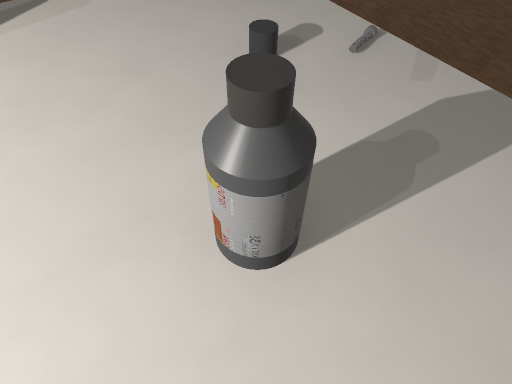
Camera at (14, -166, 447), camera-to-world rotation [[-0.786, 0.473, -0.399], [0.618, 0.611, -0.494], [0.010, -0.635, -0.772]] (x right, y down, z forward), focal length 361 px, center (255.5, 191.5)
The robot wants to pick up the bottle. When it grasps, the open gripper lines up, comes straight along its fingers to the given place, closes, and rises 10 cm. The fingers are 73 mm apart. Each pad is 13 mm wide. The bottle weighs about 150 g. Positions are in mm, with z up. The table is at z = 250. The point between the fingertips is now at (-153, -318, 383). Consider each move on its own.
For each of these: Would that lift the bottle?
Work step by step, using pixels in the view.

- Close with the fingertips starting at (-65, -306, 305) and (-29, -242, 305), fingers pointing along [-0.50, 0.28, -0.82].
Open fingertips: (211, 136) and (224, 243)
Their height above the table: 55 mm
Way in: clear.
The fingers overlap it by 17 mm from their tips.
They meet a corner or a slope.
That's too steep for friction to hold.
Answer: No

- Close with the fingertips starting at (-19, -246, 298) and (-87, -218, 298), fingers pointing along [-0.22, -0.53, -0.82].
Open fingertips: (203, 256) and (347, 223)
Their height above the table: 48 mm
Way in: clear.
Between the pads: nothing. They close 6 mm to the side of it.
Answer: No

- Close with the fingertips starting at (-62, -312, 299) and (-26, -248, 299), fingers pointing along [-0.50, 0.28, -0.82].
Open fingertips: (202, 141) and (212, 245)
Their height above the table: 49 mm
Way in: clear.
The fingers overlap it by 8 mm from their tips.
They meet a corner or a slope.
That's too steep for friction to hold.
Answer: No

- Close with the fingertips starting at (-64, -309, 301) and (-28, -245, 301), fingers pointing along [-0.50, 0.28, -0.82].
Open fingertips: (207, 138) and (219, 243)
Their height above the table: 51 mm
Way in: clear.
The fingers overlap it by 12 mm from their tips.
They meet a corner or a slope.
That's too steep for friction to hold.
Answer: No

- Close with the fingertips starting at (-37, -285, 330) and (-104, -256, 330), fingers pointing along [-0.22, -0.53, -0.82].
Open fingertips: (182, 145) and (327, 119)
Their height above the table: 80 mm
Way in: clear.
The fingers overlap it by 41 mm from their tips.
Width at the pads: 53 mm
Once gripped, the pads press on it head-on.
Weight: about 150 g
Center of mass: (258, 182)
The pads can hold that.
Answer: Yes

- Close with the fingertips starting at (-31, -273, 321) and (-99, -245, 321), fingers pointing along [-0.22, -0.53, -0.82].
Open fingertips: (187, 177) and (333, 149)
Their height above the table: 71 mm
Way in: clear.
The fingers overlap it by 24 mm from their tips.
Width at the pads: 53 mm
Once gripped, the pads press on it about 5° from head-on.
Weight: about 150 g
Center of mass: (258, 182)
The pads can hold that.
Answer: Yes
